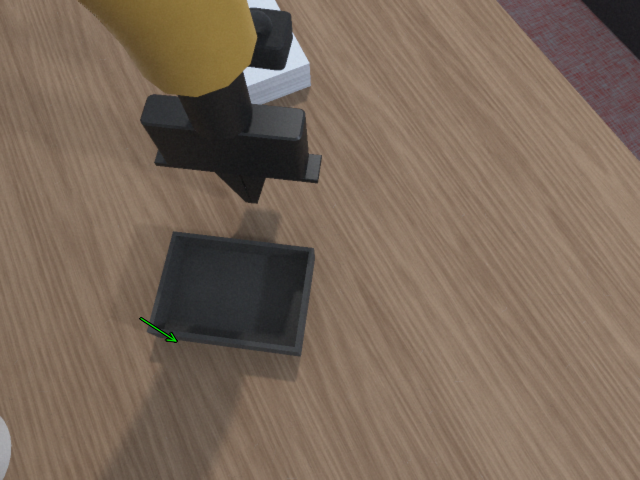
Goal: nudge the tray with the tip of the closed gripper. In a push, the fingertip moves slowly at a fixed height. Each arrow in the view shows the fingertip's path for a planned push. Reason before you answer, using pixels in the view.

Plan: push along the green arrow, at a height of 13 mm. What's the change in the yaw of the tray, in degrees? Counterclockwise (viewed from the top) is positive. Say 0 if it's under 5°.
Center of mass: (237, 294)
Path: (140, 318) to (175, 340)
Looking along the push, its line passes 63 mm right of the center of mass.
Pushing on the right turns it counterclockwise.
Answer: 17
